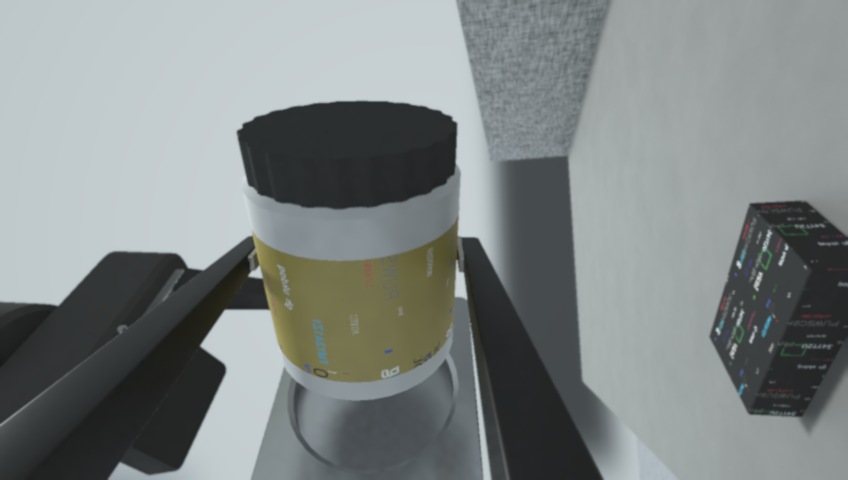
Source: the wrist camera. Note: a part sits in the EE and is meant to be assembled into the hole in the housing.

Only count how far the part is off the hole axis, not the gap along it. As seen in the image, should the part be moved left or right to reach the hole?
Left
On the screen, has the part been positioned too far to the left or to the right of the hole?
It has been positioned too far to the right.
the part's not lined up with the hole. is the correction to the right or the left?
to the left
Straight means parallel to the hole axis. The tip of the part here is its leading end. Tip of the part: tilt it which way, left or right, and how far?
3° to the right
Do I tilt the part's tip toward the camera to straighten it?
No.
